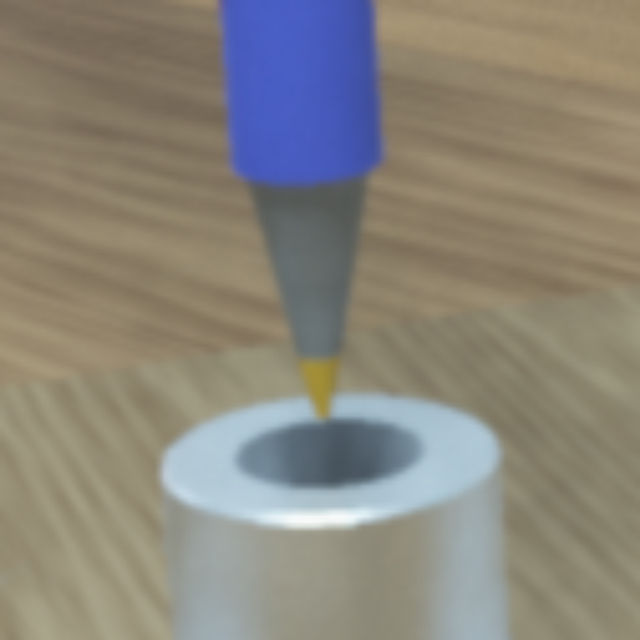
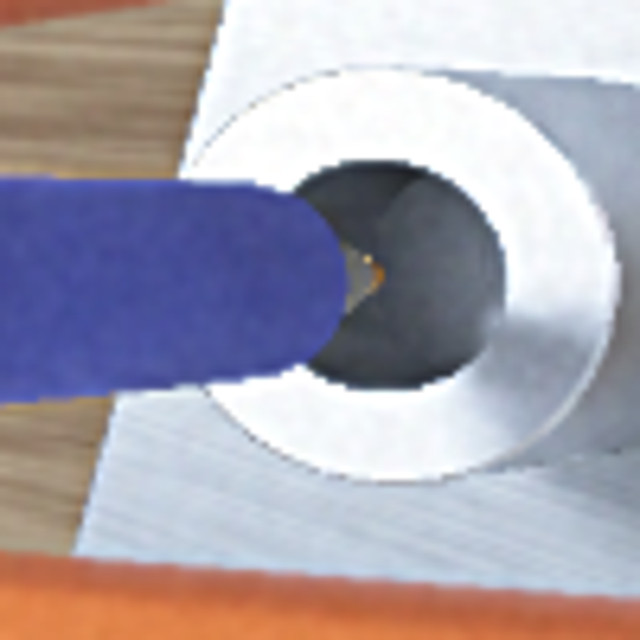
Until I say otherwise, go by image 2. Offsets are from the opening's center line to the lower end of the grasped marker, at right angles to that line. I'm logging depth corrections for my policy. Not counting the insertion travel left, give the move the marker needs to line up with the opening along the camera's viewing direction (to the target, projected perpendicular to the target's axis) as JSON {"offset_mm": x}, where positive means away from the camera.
{"offset_mm": 1}
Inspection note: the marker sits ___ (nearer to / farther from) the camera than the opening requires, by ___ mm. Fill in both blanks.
Nearer to, 1 mm
